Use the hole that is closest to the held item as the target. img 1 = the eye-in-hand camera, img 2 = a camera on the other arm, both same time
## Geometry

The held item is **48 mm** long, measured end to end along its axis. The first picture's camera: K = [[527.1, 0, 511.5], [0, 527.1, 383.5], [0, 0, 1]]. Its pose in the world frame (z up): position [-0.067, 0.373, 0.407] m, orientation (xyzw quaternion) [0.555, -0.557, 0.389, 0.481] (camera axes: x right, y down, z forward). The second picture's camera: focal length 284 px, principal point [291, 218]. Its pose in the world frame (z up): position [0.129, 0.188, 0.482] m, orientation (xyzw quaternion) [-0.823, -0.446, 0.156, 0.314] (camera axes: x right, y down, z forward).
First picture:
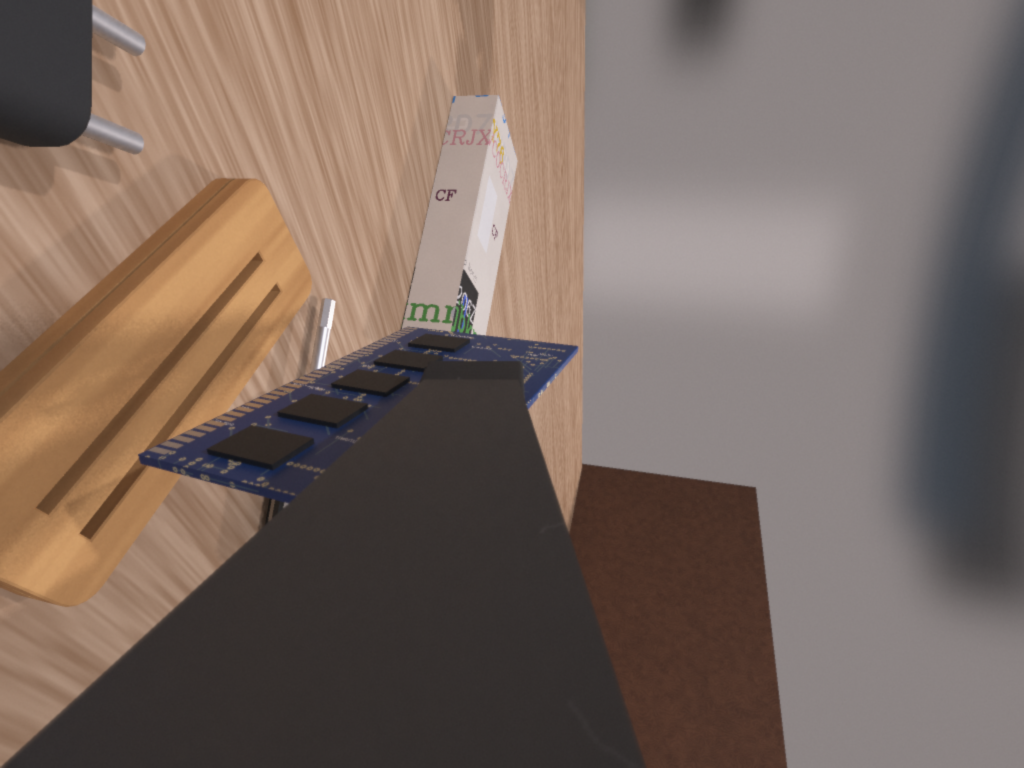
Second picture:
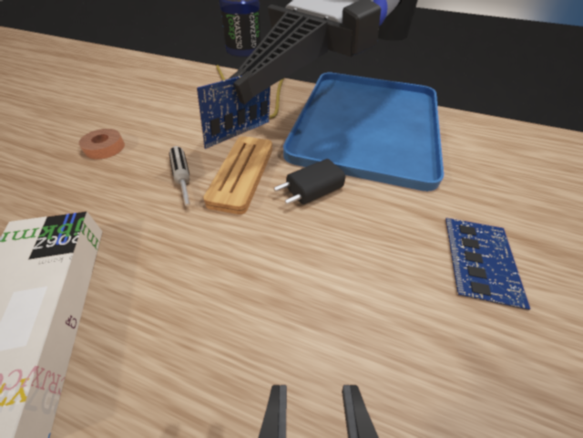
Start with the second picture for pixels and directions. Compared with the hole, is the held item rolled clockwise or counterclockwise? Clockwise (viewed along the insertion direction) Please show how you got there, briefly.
Across its leading end, its midline runs from [206, 148] to [267, 122]
Matched to the hole, that would run from [224, 155] to [251, 117]
So it's rolled about 28° clockwise
Answer: Clockwise

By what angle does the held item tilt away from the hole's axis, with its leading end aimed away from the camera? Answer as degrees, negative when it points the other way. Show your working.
If it were straight, the held item would be seen about 58° from end-on
It's seen about 62° from end-on
Its tail end leans 62 - 58 = 4° away from the camera, so its leading end points towards the camera
Answer: -4

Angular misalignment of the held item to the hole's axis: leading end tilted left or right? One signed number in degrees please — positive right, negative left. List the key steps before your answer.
Leading end at [239, 134]
30 mm back along its center line: [238, 100]
If it were straight, that would be at [235, 101]
The difference has a component of 3.4 px right
At about 1.24 px/mm, that's 3.4 / 1.24 = 2.7 mm
Its tail end leans asin(2.7 / 30) = 5° that way, so its leading end points left
Answer: -5
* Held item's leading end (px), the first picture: [311, 375]
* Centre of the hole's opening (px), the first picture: [174, 359]
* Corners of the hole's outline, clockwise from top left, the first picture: [258, 252], [263, 261], [51, 513], [38, 506]
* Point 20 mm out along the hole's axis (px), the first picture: [249, 367]
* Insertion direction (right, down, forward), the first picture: [-0.97, -0.10, 0.24]
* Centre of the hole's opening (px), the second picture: [243, 166]
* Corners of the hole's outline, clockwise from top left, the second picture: [253, 144], [256, 144], [232, 192], [229, 192]
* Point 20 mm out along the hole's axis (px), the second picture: [241, 149]
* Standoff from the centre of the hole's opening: 35.5 mm
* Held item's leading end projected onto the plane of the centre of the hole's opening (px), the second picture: [243, 166]
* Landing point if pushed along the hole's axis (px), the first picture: [175, 360]

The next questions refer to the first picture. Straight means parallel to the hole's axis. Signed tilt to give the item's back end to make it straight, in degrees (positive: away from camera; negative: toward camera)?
+6°

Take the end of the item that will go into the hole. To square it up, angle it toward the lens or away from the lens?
Toward the lens
